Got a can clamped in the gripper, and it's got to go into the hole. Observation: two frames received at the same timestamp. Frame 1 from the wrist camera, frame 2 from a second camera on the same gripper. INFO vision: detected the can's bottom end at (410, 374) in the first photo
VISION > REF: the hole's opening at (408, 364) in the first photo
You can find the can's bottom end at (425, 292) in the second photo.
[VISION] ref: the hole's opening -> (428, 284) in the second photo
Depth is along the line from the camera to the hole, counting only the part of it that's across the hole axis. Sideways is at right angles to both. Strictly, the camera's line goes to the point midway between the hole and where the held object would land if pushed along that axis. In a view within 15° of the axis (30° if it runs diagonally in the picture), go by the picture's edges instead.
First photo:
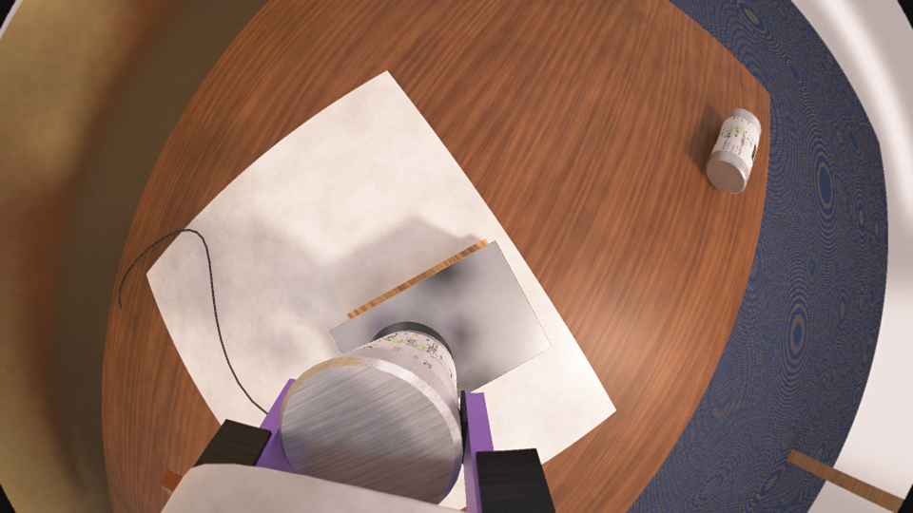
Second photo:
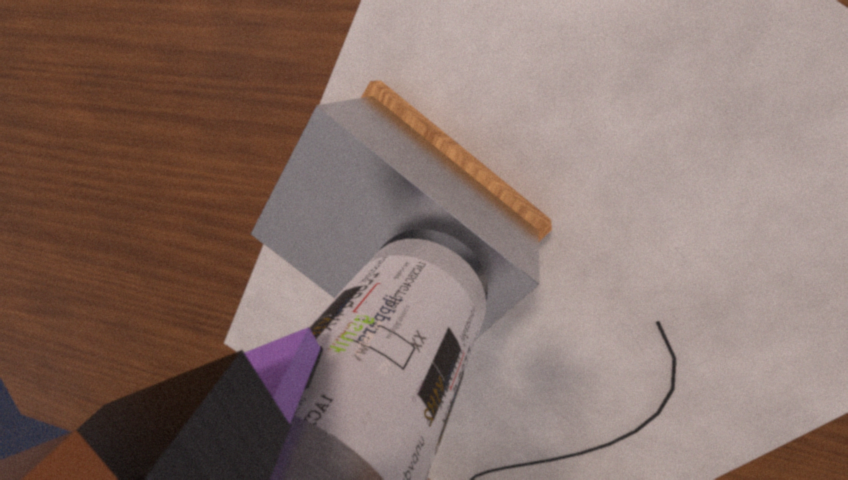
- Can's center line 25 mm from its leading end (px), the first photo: (403, 385)
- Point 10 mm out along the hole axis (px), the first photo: (406, 370)
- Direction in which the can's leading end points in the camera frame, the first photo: [-0.02, 0.16, 0.99]
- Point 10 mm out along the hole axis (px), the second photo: (422, 296)
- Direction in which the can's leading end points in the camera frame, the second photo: [0.35, -0.45, 0.82]
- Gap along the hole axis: 0.0104 m
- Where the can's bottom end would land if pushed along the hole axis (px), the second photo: (431, 279)
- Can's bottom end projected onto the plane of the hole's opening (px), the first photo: (412, 369)
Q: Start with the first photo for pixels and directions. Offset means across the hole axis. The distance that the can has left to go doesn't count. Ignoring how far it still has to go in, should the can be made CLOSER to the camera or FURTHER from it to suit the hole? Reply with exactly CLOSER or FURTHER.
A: CLOSER
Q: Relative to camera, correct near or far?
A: Near
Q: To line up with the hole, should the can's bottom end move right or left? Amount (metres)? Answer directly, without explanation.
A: 0.0026 m left
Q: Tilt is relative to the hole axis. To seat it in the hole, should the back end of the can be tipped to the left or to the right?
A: right
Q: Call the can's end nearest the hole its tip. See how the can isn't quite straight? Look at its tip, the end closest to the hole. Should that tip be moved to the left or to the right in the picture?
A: Left
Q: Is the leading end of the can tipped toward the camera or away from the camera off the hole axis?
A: Away
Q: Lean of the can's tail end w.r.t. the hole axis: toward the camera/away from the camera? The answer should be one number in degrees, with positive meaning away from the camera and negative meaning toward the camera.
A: -6
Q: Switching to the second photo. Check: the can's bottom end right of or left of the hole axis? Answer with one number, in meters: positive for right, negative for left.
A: 0.0005
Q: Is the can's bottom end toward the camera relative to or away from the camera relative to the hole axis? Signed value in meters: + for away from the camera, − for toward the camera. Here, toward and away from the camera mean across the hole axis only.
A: -0.0032
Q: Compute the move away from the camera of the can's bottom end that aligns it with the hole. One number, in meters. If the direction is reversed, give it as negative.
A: 0.0032
